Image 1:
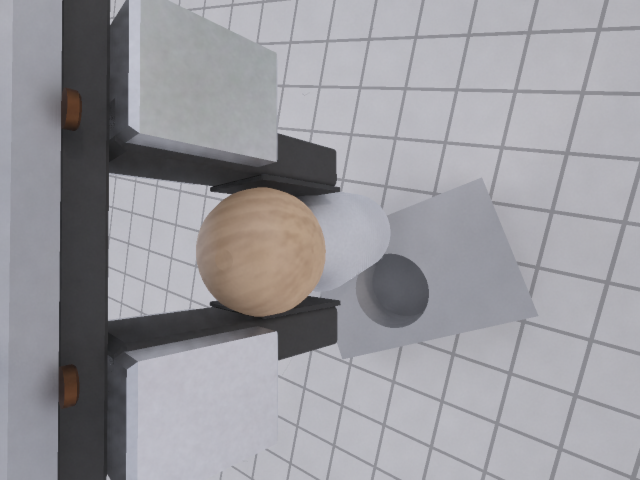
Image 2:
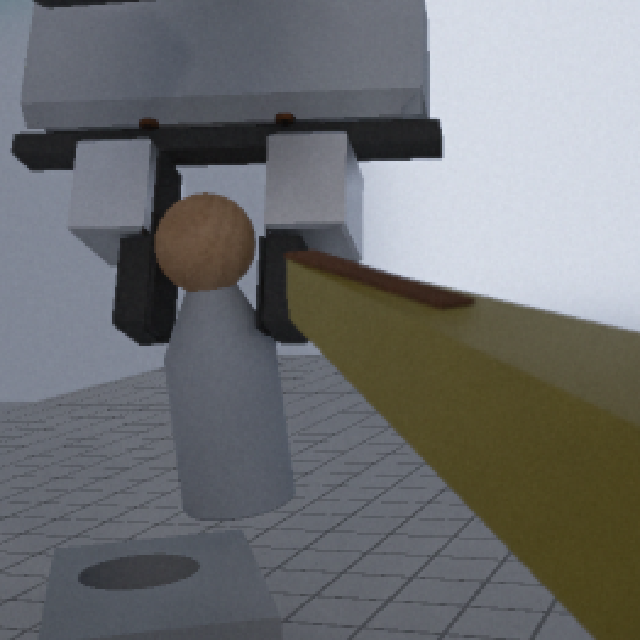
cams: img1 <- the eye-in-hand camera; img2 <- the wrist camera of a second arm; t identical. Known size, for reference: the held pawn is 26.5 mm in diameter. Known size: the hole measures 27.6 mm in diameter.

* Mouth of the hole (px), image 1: (390,290)
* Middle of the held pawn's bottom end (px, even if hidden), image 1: (352,232)
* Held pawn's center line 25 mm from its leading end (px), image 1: (328,237)
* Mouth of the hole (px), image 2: (139,571)
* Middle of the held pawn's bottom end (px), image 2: (239,501)
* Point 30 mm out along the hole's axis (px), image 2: (133,436)
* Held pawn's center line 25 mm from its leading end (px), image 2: (225,395)
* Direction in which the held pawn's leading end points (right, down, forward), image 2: [0.13, 0.99, -0.03]
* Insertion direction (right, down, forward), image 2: [0.06, 0.99, -0.11]
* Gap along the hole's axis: 13 mm
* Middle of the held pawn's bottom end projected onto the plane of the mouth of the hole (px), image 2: (242,558)
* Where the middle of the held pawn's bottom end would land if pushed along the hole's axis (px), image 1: (365,232)
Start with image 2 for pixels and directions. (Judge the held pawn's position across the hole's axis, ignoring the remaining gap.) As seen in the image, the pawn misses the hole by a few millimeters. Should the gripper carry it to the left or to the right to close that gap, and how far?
To the left, 24 mm
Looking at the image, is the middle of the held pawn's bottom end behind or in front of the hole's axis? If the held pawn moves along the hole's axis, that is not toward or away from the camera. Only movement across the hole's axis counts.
Behind
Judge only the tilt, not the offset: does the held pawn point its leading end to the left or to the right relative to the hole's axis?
Right
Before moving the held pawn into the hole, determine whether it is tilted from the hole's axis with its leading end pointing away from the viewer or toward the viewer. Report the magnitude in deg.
4° away
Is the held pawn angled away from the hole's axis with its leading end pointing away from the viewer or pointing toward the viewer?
Away
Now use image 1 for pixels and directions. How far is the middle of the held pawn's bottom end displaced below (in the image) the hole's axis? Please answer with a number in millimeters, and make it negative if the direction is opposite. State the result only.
-24
